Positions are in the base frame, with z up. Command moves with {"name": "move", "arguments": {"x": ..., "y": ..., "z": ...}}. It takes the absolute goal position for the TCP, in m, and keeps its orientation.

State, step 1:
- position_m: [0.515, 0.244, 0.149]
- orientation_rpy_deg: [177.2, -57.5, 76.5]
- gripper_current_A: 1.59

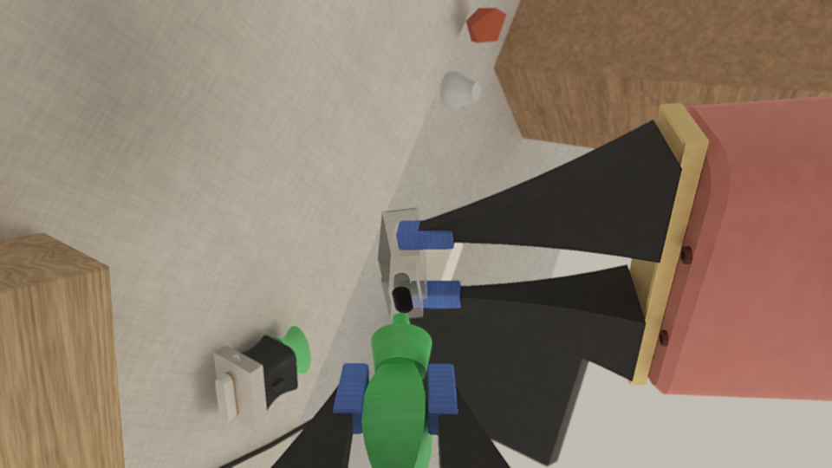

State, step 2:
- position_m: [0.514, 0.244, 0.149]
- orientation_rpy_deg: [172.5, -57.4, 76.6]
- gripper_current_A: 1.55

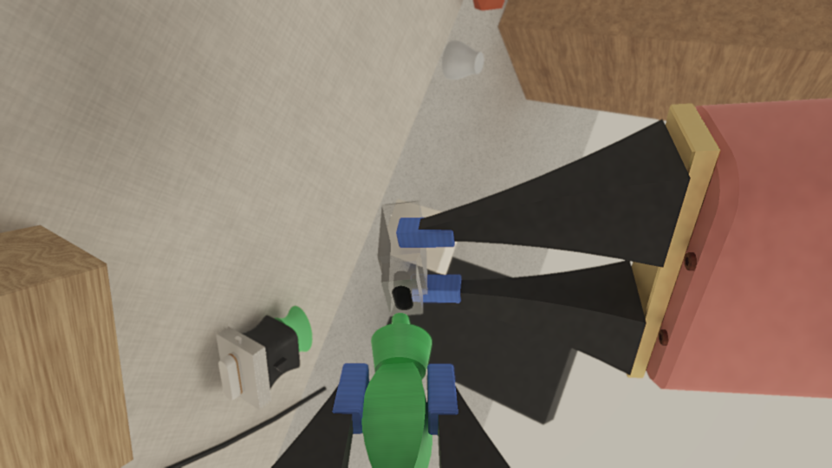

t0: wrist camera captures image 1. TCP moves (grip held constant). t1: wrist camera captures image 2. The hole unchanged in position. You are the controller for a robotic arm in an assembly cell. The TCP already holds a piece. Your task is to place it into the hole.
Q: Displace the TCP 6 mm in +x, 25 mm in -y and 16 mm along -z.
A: {"name": "move", "arguments": {"x": 0.520, "y": 0.219, "z": 0.133}}
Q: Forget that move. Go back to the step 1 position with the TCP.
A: {"name": "move", "arguments": {"x": 0.515, "y": 0.244, "z": 0.149}}
